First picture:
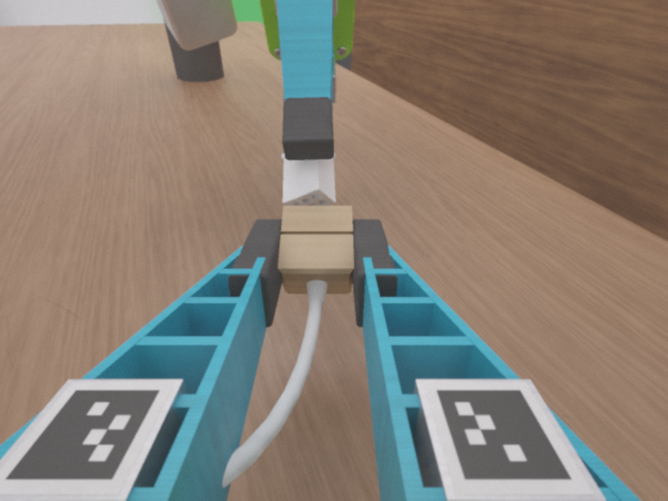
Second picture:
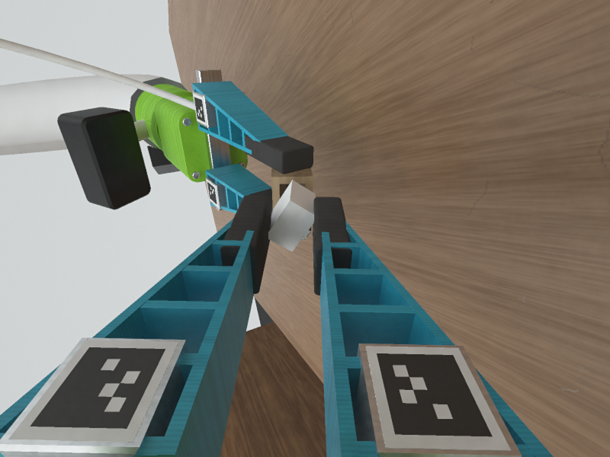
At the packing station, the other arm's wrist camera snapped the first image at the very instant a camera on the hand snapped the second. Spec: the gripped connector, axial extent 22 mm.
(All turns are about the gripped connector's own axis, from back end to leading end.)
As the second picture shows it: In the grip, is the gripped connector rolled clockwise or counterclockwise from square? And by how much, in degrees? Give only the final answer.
clockwise, 32°
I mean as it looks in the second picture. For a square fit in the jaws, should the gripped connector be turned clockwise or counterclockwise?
counterclockwise
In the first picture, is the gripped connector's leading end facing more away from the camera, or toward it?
toward
